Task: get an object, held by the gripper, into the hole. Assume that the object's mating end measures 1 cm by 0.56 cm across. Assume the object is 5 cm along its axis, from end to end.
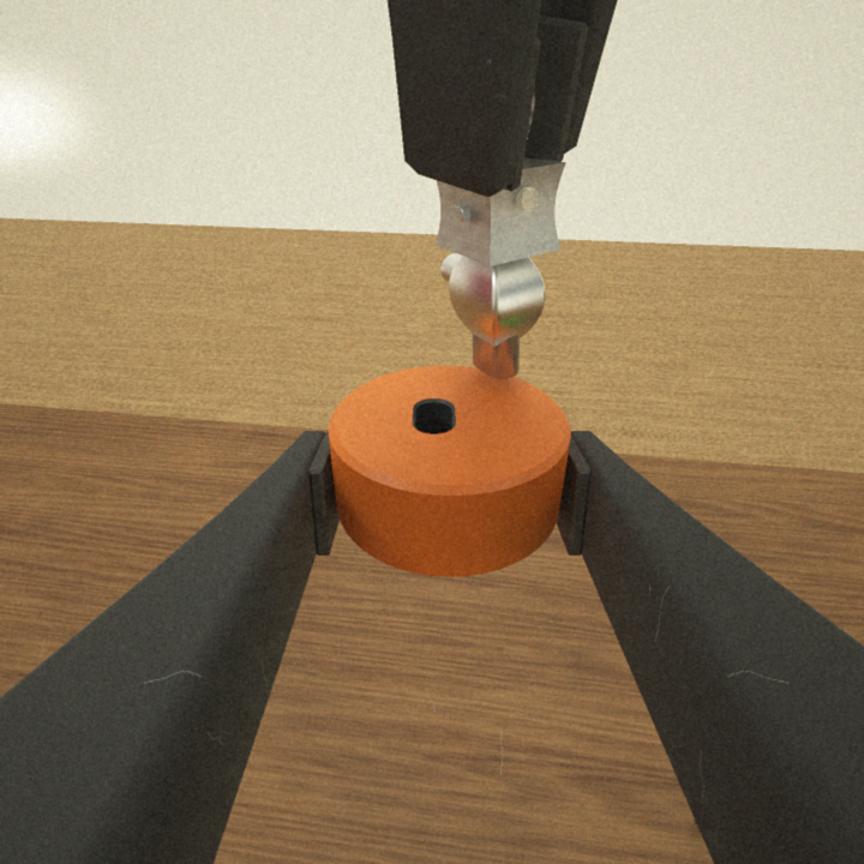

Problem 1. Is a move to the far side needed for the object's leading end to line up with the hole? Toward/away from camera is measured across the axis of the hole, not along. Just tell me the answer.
no

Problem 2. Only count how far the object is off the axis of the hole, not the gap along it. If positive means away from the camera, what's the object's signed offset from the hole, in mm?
+14 mm

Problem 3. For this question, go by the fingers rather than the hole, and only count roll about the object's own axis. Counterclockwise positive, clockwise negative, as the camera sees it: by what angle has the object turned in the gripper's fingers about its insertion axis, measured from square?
-23°

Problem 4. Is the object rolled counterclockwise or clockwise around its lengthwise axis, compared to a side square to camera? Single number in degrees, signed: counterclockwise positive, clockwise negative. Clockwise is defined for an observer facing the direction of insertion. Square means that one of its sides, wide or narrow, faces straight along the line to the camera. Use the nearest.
35

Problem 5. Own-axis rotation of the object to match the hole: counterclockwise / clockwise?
clockwise

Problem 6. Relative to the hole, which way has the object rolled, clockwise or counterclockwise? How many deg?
counterclockwise, 30°

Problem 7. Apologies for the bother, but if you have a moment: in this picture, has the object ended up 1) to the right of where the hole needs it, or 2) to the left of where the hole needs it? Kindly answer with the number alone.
1

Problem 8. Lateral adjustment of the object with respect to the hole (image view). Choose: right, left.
Left

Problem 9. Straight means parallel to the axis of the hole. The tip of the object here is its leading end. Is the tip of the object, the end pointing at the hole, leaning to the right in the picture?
Yes

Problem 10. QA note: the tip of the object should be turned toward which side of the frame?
Left

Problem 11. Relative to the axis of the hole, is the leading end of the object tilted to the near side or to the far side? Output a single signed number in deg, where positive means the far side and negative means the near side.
1

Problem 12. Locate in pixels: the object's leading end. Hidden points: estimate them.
[495, 367]

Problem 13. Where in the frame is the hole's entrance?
[433, 415]

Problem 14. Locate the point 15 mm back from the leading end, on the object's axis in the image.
[495, 283]

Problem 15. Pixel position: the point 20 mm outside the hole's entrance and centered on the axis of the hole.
[434, 291]

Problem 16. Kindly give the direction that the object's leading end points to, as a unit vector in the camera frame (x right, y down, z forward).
[0.06, 0.84, 0.54]

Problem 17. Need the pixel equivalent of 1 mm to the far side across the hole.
3.2

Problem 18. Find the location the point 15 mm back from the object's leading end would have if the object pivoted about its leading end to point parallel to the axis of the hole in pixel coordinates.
[501, 283]

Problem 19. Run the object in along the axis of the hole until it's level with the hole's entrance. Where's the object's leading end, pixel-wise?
[494, 378]

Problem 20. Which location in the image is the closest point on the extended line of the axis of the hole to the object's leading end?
[434, 403]
